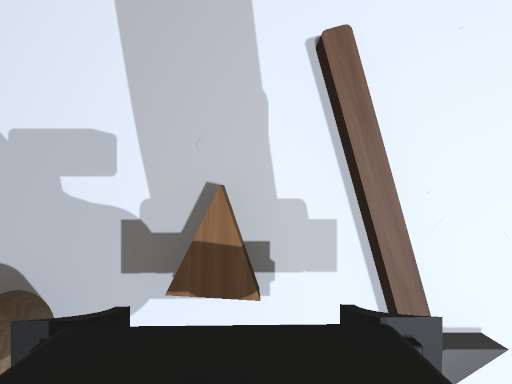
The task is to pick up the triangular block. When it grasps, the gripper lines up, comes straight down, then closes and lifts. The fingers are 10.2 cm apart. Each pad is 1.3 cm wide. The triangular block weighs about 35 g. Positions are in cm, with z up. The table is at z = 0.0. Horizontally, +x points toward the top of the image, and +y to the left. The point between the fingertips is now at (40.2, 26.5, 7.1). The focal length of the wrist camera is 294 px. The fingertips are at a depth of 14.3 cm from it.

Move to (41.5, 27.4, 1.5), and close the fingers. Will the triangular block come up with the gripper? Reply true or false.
true

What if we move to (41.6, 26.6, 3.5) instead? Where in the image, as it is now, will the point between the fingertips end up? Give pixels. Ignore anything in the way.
(235, 270)

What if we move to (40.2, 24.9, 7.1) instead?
(268, 317)

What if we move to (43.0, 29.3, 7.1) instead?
(177, 261)

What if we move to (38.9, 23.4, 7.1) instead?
(297, 344)

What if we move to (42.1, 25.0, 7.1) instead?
(264, 278)

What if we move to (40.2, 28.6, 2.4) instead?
(206, 287)

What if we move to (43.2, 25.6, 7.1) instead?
(253, 257)
